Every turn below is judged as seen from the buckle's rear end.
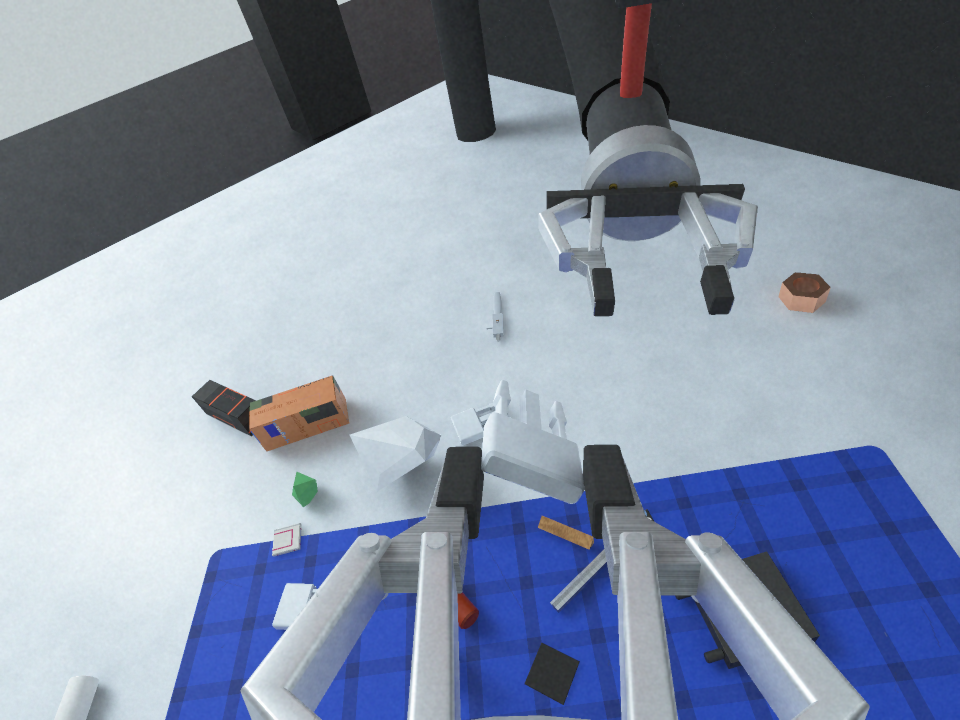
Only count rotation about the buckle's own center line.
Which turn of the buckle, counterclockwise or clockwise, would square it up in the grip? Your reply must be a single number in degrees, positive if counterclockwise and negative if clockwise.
26
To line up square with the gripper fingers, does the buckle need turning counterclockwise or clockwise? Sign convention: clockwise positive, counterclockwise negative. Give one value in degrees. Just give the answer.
-26
